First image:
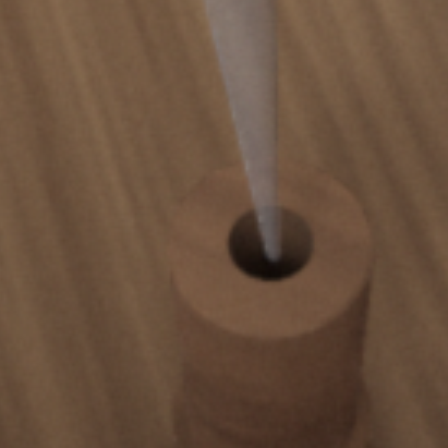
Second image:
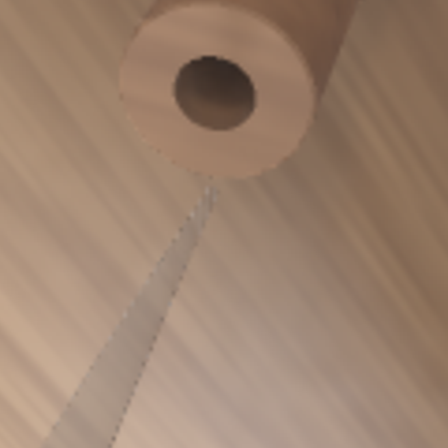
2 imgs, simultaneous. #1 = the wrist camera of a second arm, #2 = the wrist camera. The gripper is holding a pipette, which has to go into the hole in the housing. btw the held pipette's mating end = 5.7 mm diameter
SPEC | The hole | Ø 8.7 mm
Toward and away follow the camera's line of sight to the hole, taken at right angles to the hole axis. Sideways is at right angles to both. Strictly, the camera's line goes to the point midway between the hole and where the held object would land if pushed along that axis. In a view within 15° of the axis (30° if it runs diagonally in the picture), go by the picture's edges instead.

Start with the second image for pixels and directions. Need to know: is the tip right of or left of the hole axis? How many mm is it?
4 mm right
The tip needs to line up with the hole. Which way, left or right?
left
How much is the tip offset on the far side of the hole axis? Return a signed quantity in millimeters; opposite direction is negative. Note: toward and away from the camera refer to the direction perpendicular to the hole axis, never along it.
5
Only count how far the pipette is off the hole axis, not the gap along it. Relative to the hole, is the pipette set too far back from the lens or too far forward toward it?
Too far back from the lens, 5 mm.
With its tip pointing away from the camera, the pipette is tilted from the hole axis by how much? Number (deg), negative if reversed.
-2
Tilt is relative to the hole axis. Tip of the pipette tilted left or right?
Right
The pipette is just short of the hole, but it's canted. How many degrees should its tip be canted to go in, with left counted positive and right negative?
+3°
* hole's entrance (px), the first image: (270, 243)
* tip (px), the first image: (273, 254)
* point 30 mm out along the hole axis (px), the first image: (269, 66)
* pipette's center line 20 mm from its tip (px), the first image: (258, 135)
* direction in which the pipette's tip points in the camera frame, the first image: [0.07, 0.46, 0.88]
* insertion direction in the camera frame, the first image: [0.00, 0.45, 0.89]
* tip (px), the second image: (212, 191)
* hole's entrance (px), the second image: (214, 94)
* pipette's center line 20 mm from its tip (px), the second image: (143, 319)
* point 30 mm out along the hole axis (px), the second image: (126, 272)
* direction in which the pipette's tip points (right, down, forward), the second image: [0.13, -0.65, 0.75]
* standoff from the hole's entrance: 9 mm
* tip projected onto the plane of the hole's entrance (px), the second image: (233, 145)
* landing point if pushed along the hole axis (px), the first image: (273, 298)
